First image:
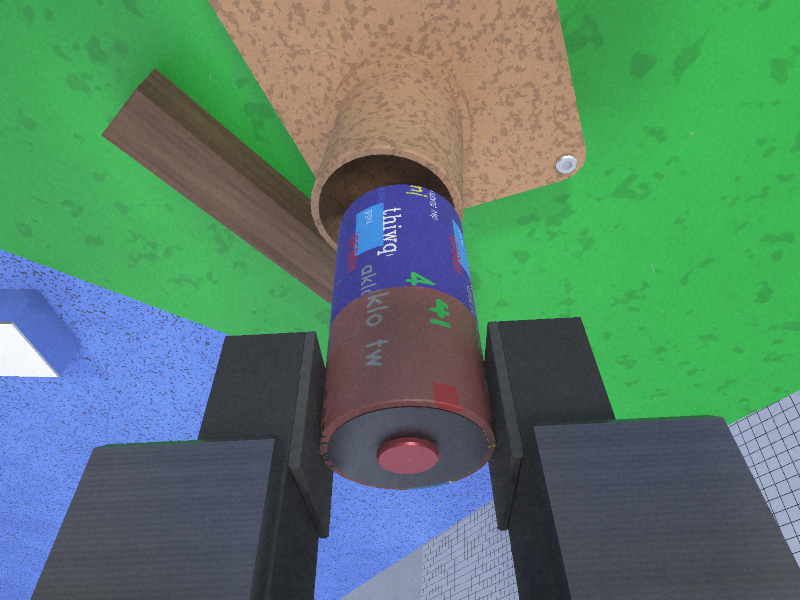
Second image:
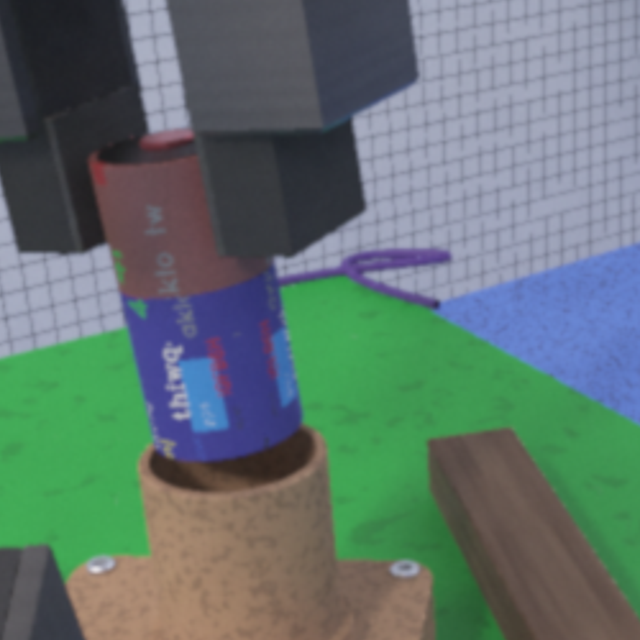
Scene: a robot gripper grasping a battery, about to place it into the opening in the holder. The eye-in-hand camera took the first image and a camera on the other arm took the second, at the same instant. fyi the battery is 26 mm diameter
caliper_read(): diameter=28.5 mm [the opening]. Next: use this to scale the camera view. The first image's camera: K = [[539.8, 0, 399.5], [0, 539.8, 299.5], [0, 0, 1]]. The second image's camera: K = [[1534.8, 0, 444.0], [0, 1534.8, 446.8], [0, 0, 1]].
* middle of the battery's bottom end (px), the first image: (400, 235)
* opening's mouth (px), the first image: (386, 214)
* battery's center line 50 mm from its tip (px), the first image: (407, 451)
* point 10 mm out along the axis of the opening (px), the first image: (381, 246)
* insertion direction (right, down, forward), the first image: [0.08, -0.72, 0.69]
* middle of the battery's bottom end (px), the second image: (229, 430)
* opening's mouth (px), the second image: (232, 453)
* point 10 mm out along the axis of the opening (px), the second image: (226, 399)
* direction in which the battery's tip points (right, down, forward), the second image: [0.13, 0.90, 0.41]
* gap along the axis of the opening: 2 mm
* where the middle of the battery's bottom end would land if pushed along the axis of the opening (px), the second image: (230, 441)
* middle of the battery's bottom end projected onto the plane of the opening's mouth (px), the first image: (401, 229)
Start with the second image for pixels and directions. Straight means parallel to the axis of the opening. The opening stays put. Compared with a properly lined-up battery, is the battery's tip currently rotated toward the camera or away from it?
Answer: The tip is rotated 3.0° toward the camera.
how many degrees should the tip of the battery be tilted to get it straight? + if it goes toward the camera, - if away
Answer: -3.0°
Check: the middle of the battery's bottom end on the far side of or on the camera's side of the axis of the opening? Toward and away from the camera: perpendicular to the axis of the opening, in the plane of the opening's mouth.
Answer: far side
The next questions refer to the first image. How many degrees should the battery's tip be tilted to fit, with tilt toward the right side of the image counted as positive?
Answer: 5.4°
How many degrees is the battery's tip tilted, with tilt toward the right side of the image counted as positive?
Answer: -5.4°
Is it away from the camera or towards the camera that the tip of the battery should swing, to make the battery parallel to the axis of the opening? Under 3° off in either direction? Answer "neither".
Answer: neither
